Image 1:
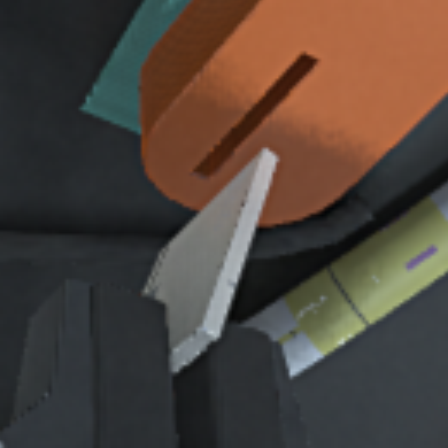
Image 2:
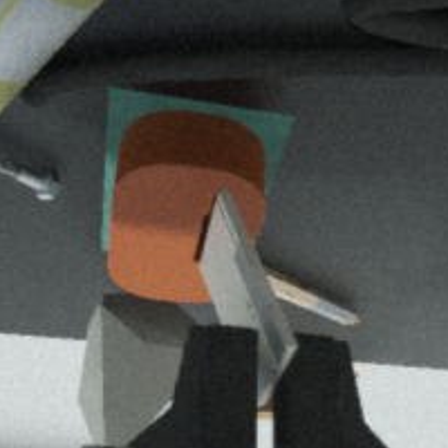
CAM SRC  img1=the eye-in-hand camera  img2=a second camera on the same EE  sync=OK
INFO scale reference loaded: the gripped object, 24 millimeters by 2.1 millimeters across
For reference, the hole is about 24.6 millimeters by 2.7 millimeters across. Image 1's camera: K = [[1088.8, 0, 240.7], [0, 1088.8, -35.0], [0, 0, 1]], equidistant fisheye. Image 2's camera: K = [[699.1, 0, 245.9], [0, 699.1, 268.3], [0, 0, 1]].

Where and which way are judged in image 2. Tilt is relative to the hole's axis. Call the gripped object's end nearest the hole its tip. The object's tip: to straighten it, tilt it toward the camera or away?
Away, by 2°.
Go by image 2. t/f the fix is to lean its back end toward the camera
true
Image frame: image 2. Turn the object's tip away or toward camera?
away
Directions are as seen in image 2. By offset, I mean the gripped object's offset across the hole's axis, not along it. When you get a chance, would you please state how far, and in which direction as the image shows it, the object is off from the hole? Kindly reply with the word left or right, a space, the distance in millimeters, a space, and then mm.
right 1.0 mm
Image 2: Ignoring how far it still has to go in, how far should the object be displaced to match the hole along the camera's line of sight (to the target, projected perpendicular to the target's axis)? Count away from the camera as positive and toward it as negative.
+9.8 mm
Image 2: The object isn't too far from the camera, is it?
No, it isn't.
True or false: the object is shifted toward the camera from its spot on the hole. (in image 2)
True
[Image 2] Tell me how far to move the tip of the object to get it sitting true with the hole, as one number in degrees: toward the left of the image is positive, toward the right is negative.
-22°
